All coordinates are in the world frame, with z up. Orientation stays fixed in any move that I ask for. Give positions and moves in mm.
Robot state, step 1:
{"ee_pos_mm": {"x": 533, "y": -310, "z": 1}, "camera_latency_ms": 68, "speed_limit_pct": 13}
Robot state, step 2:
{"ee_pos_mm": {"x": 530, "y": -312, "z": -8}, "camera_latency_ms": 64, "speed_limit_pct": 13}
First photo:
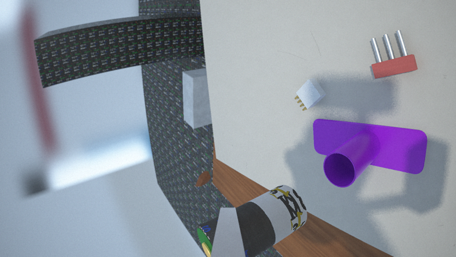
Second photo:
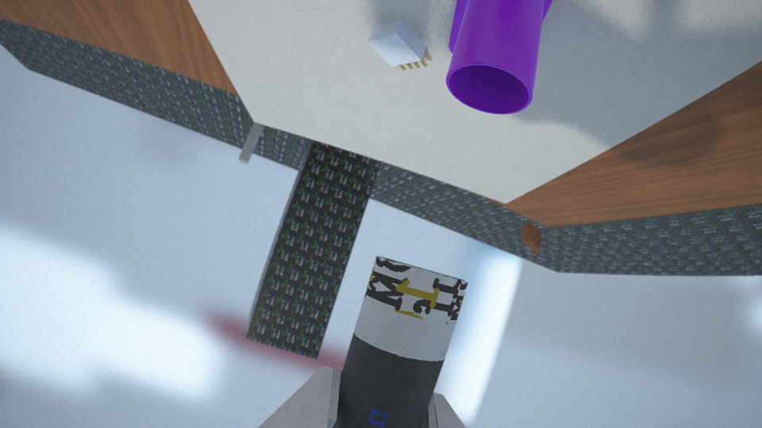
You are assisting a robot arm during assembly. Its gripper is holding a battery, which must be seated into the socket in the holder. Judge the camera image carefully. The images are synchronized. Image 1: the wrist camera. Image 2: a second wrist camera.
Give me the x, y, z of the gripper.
{"x": 530, "y": -312, "z": -8}

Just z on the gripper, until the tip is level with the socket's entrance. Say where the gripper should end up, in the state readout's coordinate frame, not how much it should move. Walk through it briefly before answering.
Now at {"x": 530, "y": -312, "z": -8}
Move by {"x": 0, "y": 0, "z": -62}
x: 530 + 0 = 530
y: -312 + 0 = -312
z: -8 - 62 = -70
Answer: {"x": 530, "y": -312, "z": -70}

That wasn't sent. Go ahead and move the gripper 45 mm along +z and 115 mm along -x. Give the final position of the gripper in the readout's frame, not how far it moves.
{"x": 415, "y": -312, "z": 37}
